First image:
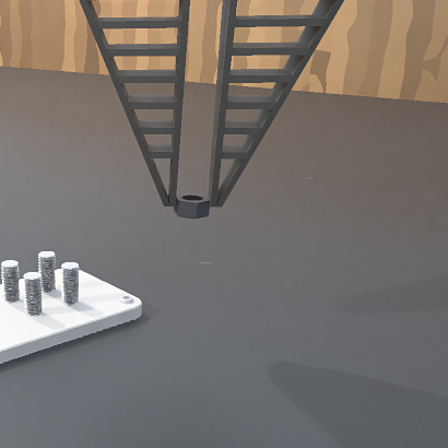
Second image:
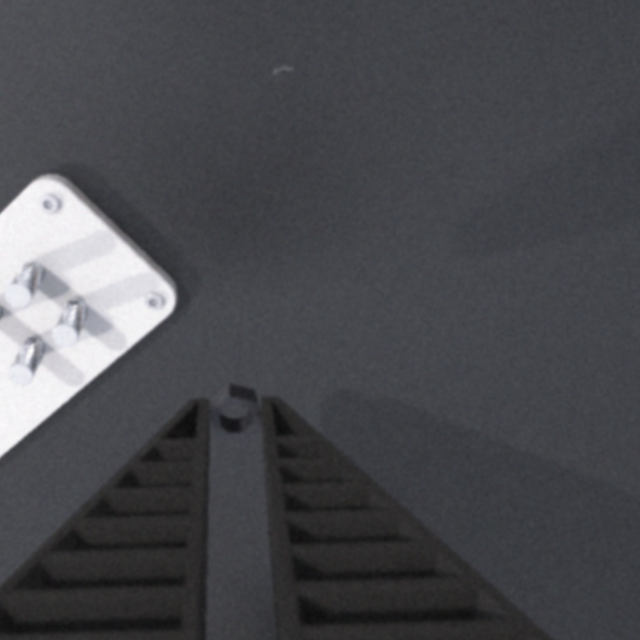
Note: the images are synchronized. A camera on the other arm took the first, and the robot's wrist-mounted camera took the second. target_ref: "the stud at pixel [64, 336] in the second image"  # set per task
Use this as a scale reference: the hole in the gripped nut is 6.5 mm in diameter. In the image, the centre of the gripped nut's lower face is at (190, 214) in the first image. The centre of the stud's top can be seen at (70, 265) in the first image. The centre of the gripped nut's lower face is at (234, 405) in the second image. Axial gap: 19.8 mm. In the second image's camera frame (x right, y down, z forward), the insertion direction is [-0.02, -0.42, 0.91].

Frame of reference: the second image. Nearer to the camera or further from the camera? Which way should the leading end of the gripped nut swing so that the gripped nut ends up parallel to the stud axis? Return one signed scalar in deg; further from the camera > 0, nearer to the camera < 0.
-1.5
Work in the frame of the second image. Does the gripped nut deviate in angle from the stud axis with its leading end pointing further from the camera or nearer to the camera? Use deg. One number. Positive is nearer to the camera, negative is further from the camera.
-1.5
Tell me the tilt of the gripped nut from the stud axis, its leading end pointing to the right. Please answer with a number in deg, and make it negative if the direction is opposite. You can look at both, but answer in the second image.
-1.0
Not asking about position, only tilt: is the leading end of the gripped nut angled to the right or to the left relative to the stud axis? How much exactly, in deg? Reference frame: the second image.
Left, 1.0°
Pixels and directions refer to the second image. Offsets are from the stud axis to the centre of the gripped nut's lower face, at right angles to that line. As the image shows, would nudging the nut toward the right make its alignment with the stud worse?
Yes
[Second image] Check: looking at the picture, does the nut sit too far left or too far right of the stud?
Too far right
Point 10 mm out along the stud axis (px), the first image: (70, 236)
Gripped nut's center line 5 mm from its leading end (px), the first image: (192, 198)
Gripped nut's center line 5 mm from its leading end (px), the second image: (235, 419)
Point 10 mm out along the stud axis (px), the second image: (54, 360)
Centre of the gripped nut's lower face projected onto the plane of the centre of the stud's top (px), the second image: (233, 354)
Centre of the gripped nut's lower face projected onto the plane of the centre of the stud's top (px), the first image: (186, 274)
